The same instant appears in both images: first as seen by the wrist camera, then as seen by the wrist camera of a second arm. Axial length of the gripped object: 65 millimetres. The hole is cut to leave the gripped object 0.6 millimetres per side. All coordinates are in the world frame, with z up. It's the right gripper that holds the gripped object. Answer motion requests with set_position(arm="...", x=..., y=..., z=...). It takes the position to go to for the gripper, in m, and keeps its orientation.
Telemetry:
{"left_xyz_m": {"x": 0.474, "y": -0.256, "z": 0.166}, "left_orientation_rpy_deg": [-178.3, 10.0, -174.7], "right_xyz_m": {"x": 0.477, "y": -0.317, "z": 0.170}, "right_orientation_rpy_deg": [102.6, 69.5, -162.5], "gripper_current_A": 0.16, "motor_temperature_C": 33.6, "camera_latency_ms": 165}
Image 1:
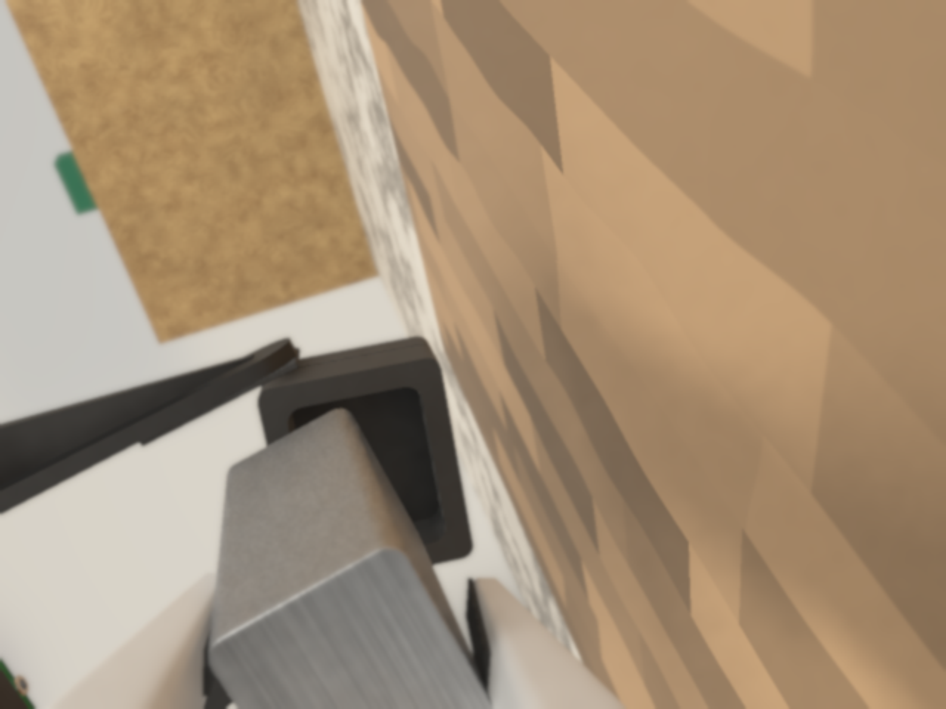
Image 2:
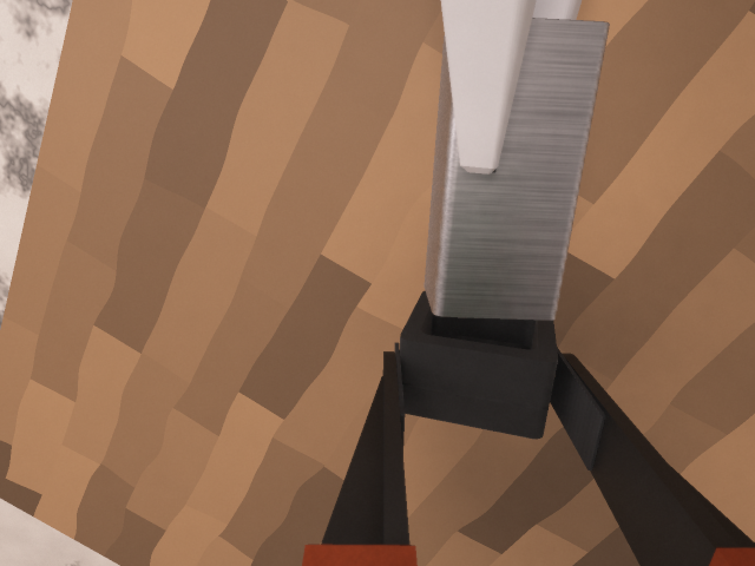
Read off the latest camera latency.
165 ms
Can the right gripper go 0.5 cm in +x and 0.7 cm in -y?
set_position(arm="right", x=0.482, y=-0.324, z=0.170)
